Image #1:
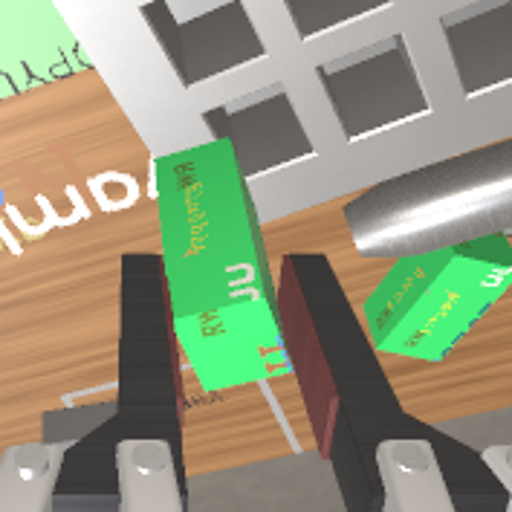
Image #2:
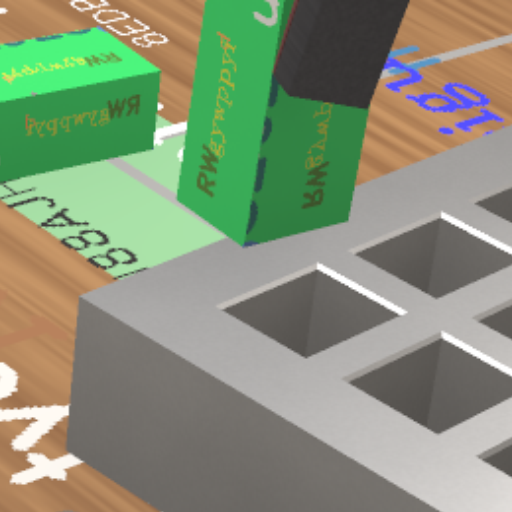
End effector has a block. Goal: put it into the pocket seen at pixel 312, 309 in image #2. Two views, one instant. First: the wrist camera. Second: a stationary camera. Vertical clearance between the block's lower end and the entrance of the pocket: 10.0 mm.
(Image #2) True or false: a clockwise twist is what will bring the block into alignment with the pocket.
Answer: False
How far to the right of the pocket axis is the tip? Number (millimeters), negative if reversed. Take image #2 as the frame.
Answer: -9.2
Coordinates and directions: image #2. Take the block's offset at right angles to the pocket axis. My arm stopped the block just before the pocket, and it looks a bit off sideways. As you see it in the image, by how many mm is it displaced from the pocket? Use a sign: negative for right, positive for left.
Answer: +9.2 mm
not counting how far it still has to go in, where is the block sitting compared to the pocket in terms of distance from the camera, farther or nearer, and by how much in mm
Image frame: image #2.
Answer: farther, 9.5 mm
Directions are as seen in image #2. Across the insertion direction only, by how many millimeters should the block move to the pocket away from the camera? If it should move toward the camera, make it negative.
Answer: -9.5 mm
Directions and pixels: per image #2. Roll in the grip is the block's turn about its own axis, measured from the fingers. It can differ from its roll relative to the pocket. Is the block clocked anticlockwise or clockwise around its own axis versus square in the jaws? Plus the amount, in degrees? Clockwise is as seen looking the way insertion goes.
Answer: anticlockwise, 21 degrees
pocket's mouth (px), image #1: (260, 134)
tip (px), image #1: (205, 183)
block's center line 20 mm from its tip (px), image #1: (217, 253)
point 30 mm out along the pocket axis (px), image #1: (286, 238)
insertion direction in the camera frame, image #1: [0.00, -0.62, 0.78]
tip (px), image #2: (262, 210)
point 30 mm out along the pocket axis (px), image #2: (338, 125)
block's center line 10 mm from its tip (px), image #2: (272, 150)
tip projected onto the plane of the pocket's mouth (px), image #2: (254, 269)
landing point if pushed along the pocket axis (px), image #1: (200, 151)
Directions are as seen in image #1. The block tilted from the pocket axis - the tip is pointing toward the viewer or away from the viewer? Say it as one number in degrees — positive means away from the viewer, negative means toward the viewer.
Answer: 2
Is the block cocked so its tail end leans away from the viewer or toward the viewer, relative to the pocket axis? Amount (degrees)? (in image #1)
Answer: toward, 2 degrees
